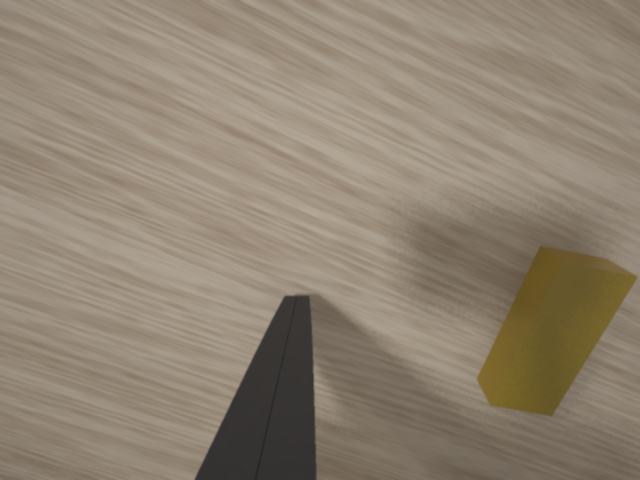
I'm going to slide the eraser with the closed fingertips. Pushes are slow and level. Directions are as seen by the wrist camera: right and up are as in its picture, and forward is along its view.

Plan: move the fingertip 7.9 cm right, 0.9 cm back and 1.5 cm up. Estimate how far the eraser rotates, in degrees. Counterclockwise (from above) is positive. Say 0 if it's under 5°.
-24
